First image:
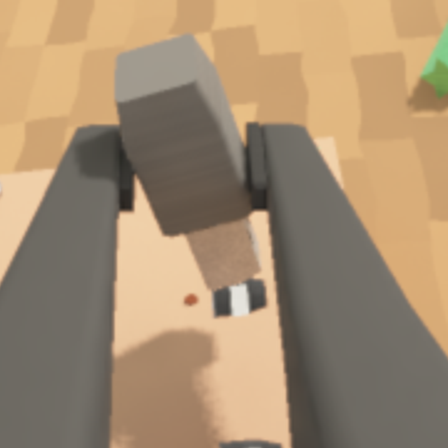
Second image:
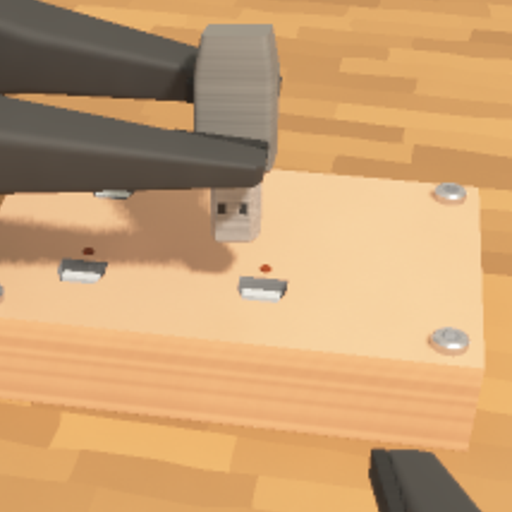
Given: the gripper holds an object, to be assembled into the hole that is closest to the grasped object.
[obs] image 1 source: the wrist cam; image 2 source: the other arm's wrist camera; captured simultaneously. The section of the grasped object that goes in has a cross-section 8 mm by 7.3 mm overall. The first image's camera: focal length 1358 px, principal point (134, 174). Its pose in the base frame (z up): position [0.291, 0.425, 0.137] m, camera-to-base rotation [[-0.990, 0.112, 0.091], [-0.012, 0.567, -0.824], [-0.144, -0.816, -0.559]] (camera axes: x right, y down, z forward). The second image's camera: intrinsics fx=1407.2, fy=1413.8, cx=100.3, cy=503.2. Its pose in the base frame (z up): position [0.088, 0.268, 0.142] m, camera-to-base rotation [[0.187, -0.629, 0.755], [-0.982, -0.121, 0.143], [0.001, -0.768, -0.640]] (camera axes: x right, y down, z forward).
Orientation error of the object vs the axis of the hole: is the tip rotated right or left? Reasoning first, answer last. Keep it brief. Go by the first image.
Tip at (233, 264)
30 mm back along its center line: (162, 86)
If it were straight, that would be at (207, 67)
The difference has a component of 47.3 px left
At about 8.48 px/mm, that's 47.3 / 8.48 = 5.6 mm
Its tail end leans asin(5.6 / 30) = 11° that way, so its tip points right
=> right
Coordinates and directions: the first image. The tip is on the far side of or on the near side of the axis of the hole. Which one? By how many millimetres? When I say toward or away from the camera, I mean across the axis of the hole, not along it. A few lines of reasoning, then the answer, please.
The first image: tip at (233, 264), hole at (238, 295)
The second image: tip at (234, 235), hole at (261, 289)
Let g be the gap along the axis, d the offset away from the first image's camera, and s the offset to the right in the first image
s ≈ -0.1 mm
In the first image it looks 4.1 mm out along the axis: 0.77 g + 0.64 d = 4.1
In the second image it looks -5.2 mm across the axis (right is positive): 1.0 d - 0.02 s = -5.2
Solving: g = 9.6 mm, d = -5.2 mm
=> 5.2 mm to the near side
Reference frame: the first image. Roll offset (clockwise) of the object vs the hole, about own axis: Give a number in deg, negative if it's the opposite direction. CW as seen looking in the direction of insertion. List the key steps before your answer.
Across its tip, its midline runs from (207, 271) to (260, 257)
Matched to the hole, that would run from (207, 271) to (260, 257)
So it's rolled about 0°
=> 0
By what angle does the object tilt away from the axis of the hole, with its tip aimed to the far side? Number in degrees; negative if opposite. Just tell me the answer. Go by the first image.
4
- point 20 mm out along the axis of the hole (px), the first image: (223, 177)
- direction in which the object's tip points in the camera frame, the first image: [0.32, 0.74, 0.59]
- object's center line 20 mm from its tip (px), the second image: (236, 113)
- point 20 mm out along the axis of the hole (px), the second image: (271, 181)
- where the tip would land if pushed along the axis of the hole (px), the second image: (231, 286)
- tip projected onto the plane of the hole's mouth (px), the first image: (241, 320)
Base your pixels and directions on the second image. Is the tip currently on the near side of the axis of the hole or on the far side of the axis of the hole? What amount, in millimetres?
0.3 mm to the far side
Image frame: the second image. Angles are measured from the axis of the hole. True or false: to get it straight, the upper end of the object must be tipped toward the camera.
True
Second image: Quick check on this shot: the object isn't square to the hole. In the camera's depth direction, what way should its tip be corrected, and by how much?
Away from the camera, 11°
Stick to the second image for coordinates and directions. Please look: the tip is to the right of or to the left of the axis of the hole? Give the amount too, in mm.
5.2 mm left
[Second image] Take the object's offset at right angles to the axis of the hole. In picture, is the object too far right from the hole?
No
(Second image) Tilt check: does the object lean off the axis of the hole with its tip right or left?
right
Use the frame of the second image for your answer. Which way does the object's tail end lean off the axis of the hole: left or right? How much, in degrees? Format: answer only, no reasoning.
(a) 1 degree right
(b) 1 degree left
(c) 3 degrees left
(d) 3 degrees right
c
